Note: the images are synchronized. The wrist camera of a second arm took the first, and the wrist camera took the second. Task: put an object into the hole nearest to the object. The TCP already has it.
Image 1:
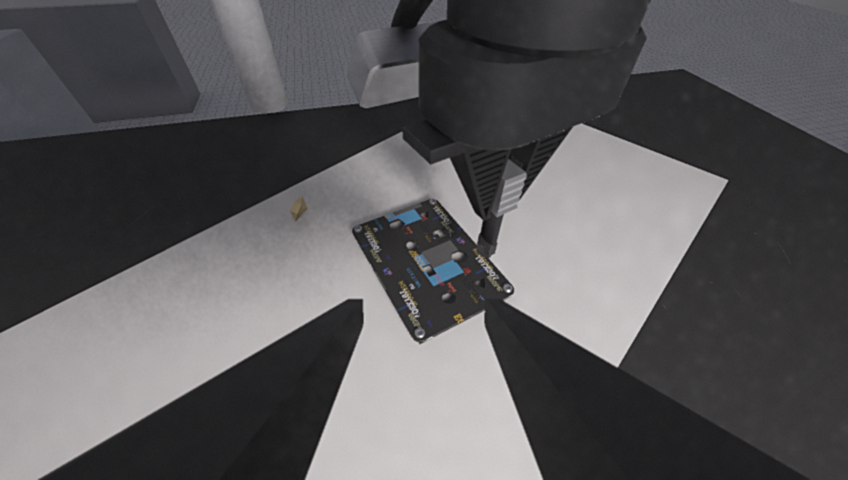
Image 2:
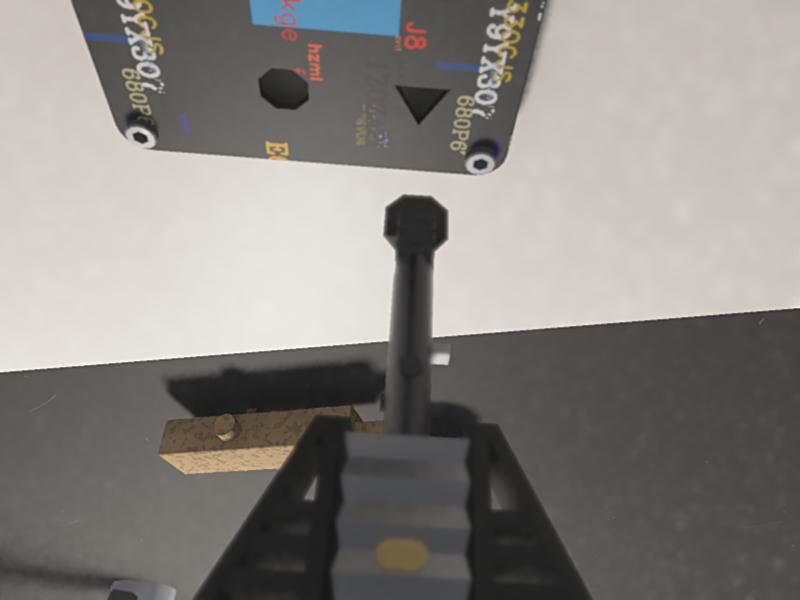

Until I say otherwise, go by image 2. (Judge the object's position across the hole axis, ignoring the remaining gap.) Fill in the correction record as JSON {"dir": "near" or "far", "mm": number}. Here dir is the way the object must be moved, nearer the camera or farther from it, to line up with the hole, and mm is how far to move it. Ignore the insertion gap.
{"dir": "far", "mm": 2.0}
